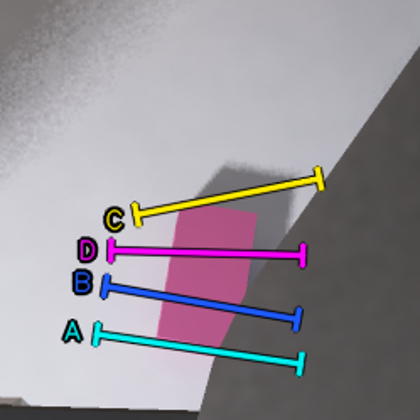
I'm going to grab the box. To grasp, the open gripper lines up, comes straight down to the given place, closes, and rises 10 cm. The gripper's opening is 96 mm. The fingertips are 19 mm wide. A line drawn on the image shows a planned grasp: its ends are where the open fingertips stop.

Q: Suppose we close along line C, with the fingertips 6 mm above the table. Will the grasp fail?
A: Yes.
